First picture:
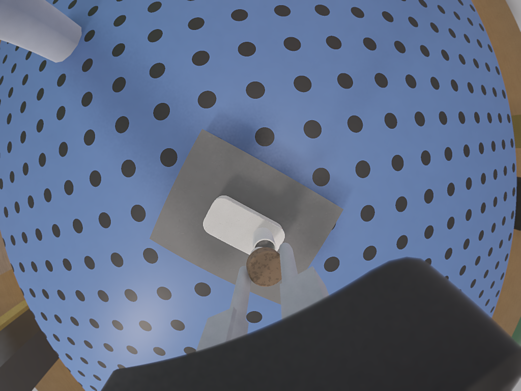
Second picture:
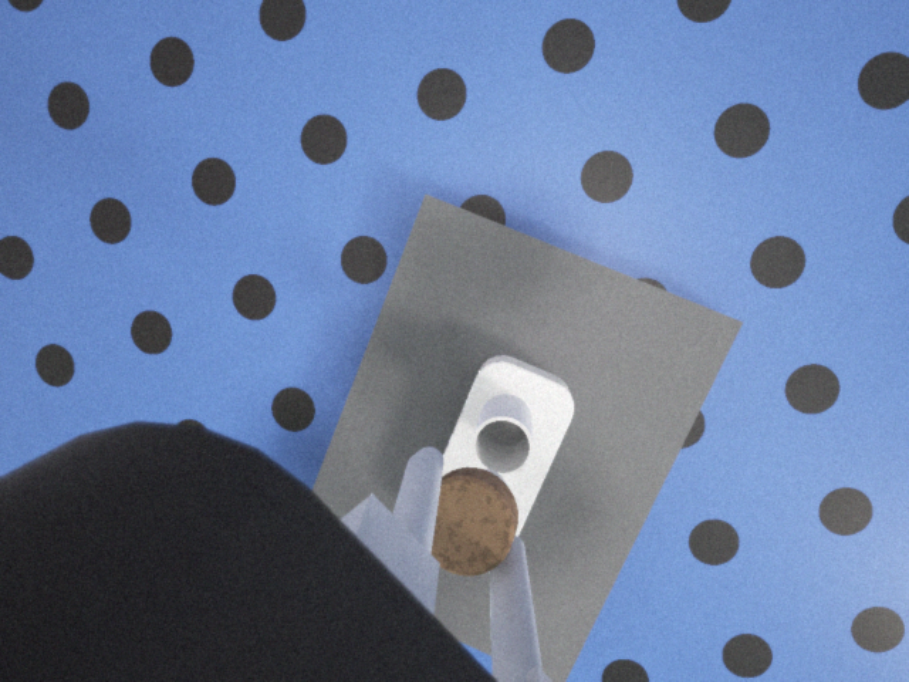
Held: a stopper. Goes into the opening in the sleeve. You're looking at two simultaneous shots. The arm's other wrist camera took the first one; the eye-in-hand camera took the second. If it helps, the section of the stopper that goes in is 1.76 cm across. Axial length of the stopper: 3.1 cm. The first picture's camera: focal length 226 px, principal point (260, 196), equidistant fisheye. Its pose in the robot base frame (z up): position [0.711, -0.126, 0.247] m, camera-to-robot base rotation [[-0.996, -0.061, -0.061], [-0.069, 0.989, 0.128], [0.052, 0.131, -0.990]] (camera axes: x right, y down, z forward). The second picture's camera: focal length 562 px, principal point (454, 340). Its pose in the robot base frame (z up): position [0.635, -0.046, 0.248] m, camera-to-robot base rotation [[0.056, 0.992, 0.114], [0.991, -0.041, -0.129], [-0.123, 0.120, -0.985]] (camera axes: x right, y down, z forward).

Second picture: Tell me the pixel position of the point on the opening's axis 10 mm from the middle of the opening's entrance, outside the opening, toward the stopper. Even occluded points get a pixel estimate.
(501, 456)
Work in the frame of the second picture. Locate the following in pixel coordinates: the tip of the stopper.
(485, 492)
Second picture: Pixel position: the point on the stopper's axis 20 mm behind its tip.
(472, 512)
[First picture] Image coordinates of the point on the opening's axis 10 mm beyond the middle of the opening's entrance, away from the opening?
(265, 254)
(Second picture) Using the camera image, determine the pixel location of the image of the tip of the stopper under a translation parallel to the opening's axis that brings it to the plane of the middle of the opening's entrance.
(490, 465)
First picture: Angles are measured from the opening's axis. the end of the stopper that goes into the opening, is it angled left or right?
left
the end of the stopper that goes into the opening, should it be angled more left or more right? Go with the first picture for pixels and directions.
right
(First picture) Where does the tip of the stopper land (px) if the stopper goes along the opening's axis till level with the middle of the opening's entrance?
(257, 244)
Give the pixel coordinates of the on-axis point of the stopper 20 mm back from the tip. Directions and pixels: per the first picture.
(264, 264)
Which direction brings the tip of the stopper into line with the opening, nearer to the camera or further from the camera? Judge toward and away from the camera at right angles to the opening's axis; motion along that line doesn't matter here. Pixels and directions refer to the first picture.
further
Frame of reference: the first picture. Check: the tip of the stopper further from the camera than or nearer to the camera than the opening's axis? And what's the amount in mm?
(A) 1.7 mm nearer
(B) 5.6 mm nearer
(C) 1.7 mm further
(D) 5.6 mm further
B
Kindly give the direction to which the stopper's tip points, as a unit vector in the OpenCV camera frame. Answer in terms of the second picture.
[0.23, -0.01, 0.97]
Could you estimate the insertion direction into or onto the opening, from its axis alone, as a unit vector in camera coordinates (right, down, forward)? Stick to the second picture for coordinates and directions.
[0.12, -0.12, 0.99]
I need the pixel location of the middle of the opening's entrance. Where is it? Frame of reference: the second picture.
(502, 446)
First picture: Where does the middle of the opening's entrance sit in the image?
(264, 249)
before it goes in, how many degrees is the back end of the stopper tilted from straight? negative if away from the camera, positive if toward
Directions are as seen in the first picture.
+4°
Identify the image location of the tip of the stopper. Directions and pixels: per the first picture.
(259, 255)
